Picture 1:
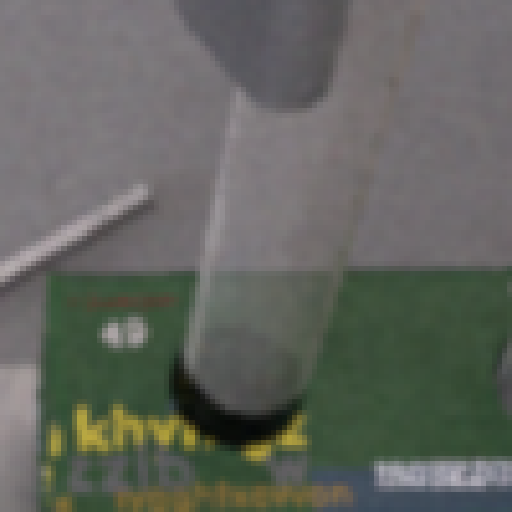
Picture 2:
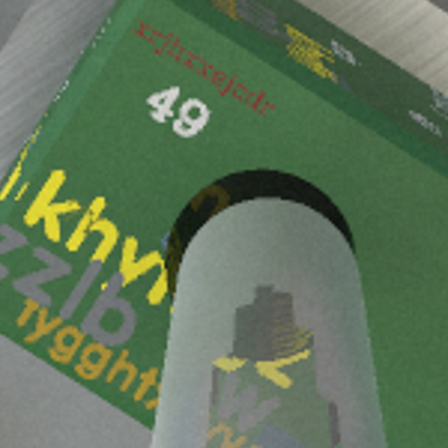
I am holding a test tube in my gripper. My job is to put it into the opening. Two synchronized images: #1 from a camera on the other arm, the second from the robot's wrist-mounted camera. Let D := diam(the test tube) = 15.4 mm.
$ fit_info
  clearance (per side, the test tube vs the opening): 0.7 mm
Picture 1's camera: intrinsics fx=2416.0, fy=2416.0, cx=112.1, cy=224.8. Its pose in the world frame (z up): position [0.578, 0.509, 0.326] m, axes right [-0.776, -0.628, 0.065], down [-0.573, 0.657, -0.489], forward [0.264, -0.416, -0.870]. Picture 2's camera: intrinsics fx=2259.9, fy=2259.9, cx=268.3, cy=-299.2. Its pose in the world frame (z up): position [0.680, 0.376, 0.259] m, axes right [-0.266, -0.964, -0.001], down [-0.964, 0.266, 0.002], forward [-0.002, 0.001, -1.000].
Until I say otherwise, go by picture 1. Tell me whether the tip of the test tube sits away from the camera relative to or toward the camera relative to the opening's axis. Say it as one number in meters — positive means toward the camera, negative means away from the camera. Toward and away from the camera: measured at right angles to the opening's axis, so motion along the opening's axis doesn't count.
-0.0005
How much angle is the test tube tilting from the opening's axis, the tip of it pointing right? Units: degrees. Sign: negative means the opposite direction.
0
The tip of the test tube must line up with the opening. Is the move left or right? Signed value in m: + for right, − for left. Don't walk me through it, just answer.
-0.0005
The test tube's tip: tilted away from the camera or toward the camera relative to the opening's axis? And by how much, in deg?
0°
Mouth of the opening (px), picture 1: [237, 386]
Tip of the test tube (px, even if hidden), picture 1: [249, 357]
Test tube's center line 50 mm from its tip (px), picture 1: [305, 137]
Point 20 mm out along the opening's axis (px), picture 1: [256, 311]
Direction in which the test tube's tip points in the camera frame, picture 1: [-0.06, 0.49, 0.87]
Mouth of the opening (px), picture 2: [260, 265]
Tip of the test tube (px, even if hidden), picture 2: [268, 287]
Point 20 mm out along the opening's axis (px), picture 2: [259, 329]
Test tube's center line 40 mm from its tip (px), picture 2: [268, 443]
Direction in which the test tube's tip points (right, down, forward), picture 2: [0.00, 0.00, 1.00]
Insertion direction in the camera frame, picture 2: [0.00, 0.00, 1.00]
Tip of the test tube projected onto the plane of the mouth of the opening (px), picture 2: [268, 265]
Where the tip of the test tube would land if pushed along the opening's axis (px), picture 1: [242, 383]
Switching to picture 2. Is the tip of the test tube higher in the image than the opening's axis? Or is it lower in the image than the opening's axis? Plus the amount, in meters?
0.0000 m
